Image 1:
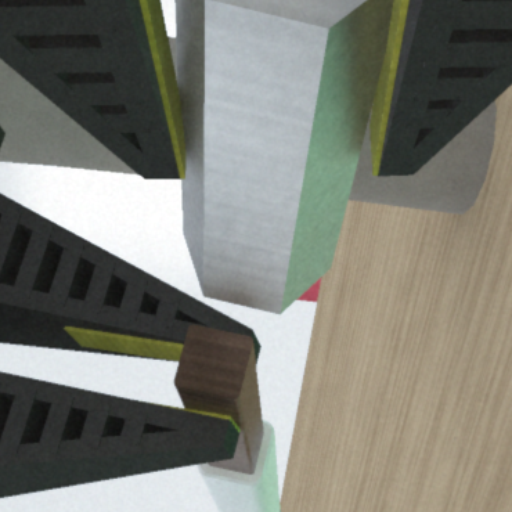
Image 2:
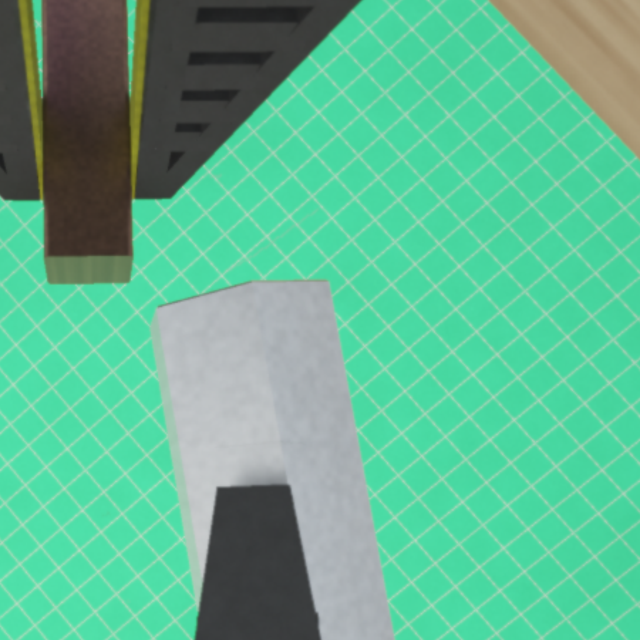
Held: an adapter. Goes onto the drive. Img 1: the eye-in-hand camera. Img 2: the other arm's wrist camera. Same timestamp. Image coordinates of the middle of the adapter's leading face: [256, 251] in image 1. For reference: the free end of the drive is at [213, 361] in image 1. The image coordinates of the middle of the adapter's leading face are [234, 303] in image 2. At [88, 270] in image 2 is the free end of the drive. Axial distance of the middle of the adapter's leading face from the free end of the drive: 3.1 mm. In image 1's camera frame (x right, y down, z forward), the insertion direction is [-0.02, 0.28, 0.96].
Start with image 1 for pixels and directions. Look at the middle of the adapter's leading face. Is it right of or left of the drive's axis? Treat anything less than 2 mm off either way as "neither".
right
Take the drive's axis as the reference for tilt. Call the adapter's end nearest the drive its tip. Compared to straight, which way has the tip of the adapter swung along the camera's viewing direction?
Toward the camera
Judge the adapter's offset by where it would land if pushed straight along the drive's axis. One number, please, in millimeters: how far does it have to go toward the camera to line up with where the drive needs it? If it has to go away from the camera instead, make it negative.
+14.3 mm
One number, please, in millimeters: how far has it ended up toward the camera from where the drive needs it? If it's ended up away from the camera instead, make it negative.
-14.3 mm
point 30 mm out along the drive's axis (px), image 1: [188, 264]
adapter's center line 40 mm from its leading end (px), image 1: [281, 20]
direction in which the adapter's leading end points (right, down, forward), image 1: [-0.11, 0.40, 0.91]
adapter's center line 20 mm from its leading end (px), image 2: [265, 478]
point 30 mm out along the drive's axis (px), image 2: [93, 546]
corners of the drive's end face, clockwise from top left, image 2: [43, 256], [133, 255], [130, 283], [47, 284]
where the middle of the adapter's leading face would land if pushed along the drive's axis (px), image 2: [233, 276]
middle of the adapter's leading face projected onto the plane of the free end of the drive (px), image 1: [257, 261]
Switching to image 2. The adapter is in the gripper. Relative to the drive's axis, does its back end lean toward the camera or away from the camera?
away
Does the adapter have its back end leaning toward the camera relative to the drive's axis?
no
